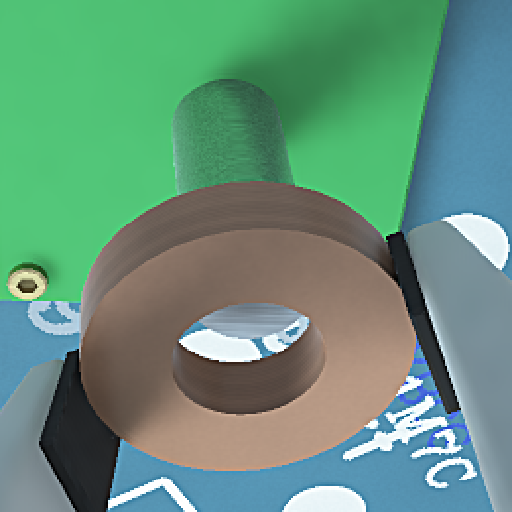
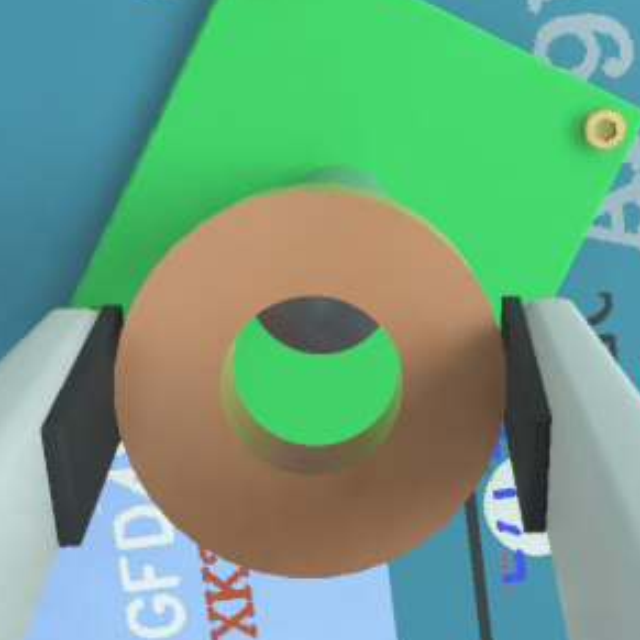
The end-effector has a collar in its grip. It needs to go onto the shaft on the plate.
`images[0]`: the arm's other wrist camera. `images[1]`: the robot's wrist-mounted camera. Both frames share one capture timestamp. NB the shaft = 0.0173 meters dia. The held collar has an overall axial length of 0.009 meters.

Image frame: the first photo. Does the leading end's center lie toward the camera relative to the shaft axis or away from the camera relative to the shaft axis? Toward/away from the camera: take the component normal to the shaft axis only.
toward
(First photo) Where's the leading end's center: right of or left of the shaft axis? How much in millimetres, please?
left, 1.6 mm
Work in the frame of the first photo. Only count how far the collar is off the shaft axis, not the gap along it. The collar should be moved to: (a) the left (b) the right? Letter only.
b
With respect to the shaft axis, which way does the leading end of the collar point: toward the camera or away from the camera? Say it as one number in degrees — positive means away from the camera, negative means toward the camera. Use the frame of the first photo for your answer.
-3.5
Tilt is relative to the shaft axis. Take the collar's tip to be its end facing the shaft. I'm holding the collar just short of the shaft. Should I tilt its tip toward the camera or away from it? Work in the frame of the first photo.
Away from the camera.
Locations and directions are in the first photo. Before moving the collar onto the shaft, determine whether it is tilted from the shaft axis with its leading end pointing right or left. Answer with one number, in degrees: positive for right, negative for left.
-0.2
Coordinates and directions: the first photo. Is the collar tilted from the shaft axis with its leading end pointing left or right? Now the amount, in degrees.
left, 0.2 degrees
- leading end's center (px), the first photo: (241, 309)
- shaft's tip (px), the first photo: (251, 288)
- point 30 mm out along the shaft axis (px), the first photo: (277, 456)
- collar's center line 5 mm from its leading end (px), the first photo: (245, 338)
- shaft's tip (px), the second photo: (321, 282)
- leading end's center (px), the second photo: (316, 362)
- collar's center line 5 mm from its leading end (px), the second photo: (314, 375)
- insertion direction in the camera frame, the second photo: [-0.03, -0.09, 1.00]
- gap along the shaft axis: 11.1 mm
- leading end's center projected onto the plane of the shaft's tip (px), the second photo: (323, 332)
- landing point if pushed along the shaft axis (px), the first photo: (233, 254)
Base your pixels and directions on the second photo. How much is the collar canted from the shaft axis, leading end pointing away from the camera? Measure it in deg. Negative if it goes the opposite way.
3.5
